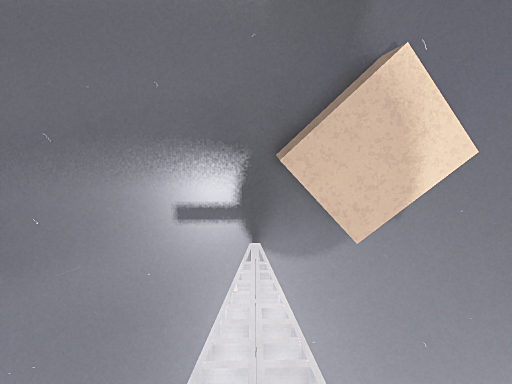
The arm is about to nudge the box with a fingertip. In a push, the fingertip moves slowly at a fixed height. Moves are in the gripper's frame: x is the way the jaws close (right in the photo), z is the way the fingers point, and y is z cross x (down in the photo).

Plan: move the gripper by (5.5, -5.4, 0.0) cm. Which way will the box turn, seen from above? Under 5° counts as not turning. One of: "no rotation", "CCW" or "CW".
no rotation

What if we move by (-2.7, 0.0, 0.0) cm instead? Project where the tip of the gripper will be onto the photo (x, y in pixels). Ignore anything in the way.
(214, 249)

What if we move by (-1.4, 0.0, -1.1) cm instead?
(232, 259)
